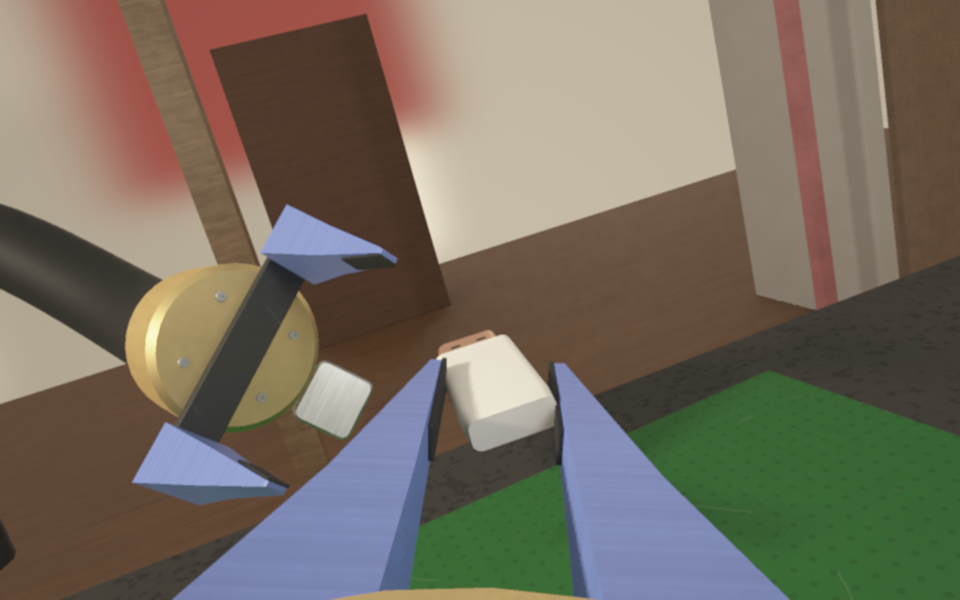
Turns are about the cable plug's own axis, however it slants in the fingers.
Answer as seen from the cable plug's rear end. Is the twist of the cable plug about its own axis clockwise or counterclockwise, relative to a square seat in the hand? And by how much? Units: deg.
15 degrees counterclockwise

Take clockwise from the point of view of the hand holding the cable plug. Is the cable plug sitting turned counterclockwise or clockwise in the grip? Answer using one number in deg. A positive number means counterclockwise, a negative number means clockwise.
15
